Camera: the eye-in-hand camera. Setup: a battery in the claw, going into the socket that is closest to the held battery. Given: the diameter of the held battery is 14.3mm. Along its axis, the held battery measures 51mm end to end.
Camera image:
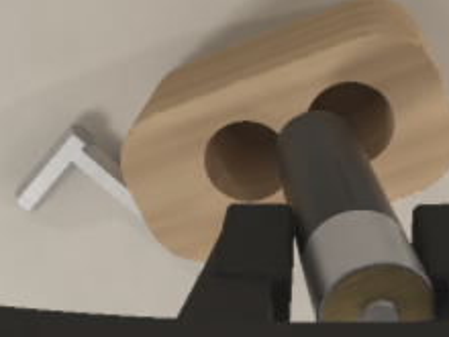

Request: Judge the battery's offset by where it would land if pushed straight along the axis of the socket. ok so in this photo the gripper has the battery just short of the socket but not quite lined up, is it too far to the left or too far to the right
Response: too far to the left
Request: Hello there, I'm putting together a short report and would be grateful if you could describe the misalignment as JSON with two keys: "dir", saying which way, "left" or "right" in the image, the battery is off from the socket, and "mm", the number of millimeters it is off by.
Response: {"dir": "left", "mm": 6.1}
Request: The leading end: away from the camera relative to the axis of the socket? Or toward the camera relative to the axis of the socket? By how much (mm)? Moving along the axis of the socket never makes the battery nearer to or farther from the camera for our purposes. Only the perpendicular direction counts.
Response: Away, 0.5 mm
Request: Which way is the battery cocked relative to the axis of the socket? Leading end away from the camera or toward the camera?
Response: Toward
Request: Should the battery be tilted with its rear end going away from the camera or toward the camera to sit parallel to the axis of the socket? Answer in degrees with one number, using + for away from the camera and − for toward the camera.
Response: -1.9
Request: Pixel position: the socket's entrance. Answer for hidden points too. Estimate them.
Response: [350, 124]
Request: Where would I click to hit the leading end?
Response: [316, 148]
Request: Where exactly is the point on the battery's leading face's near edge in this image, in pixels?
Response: [314, 109]
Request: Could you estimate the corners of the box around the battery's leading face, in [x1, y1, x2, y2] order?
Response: [274, 109, 357, 186]
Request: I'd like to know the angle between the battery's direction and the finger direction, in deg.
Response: 8.7°
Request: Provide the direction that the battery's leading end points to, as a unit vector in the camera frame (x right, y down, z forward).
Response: [-0.18, -0.24, 0.95]
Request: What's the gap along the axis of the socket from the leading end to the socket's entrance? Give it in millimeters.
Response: 10.1 mm
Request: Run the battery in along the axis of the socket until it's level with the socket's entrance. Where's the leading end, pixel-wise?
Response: [316, 128]
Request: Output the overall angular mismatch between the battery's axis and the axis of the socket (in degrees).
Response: 8.6°
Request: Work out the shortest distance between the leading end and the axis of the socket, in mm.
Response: 6.1 mm
